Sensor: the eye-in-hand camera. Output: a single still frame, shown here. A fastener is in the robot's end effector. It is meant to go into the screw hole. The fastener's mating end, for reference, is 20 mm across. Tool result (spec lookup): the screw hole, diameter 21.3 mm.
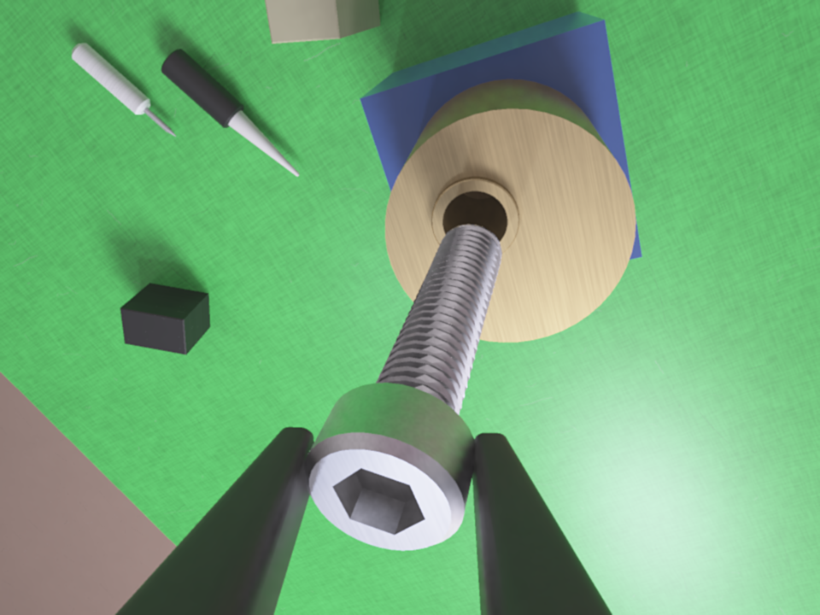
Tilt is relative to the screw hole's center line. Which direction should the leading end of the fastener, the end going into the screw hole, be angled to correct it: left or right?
left
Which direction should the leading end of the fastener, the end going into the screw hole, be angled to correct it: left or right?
left
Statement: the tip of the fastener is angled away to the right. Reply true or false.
true
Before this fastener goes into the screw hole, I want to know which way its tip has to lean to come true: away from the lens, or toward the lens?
Away from the lens
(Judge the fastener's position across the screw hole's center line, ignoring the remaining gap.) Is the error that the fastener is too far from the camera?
Yes
